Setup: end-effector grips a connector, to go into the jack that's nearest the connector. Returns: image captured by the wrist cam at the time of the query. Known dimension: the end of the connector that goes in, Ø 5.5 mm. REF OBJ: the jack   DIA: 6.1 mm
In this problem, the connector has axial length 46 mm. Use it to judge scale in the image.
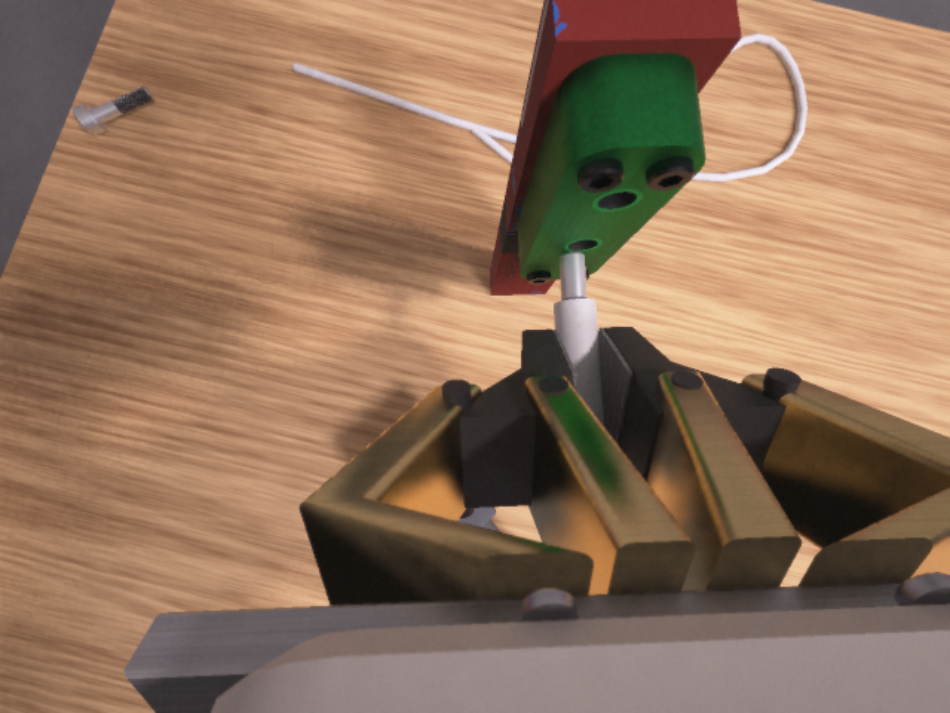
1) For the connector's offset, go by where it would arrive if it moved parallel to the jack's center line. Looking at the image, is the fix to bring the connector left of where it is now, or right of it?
The fix is to bring it right.
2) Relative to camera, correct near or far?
Near
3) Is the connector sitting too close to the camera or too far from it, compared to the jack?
Too far
